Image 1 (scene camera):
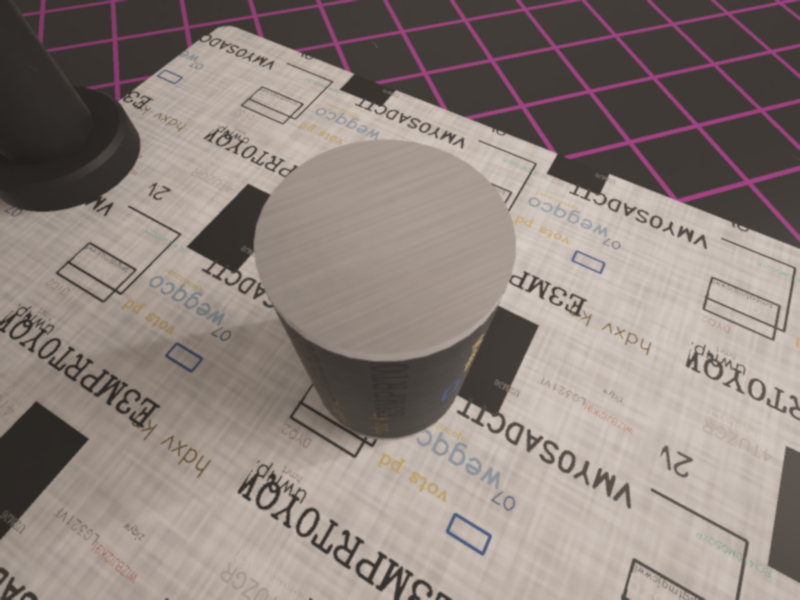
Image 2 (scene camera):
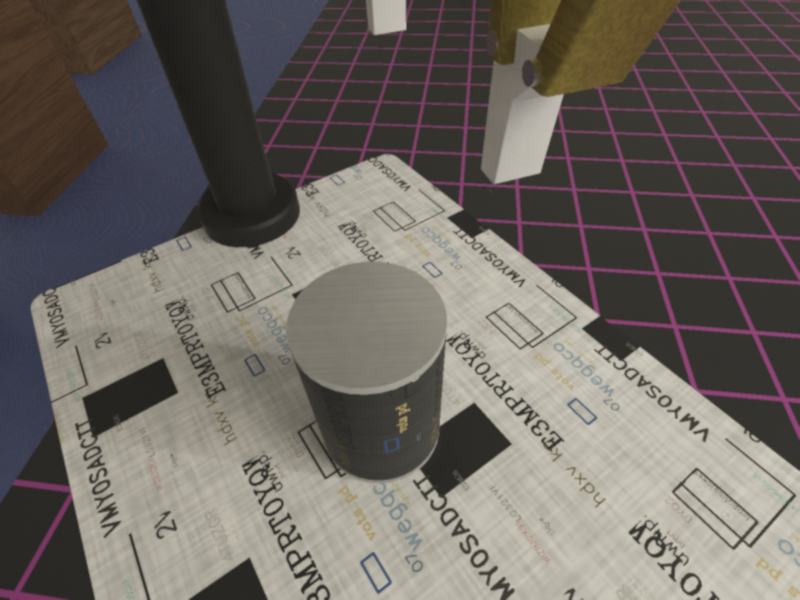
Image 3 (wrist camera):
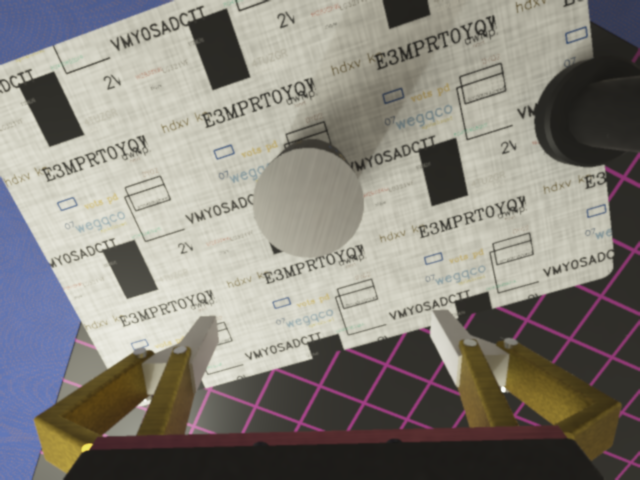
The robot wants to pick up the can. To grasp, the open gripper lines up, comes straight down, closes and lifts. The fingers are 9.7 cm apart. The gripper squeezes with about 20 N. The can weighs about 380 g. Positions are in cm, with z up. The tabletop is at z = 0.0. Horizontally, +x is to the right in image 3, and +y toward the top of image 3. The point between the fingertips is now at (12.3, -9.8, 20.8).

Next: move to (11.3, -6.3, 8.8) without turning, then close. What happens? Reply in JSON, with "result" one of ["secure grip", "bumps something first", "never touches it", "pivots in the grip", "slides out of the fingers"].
{"result": "secure grip"}

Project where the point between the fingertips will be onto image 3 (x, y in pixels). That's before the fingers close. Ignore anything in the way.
(308, 198)

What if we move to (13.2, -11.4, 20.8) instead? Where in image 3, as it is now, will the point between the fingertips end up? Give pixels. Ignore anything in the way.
(342, 357)

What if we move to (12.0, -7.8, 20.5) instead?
(317, 282)

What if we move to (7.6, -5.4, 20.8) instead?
(213, 234)

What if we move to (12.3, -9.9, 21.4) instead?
(324, 336)
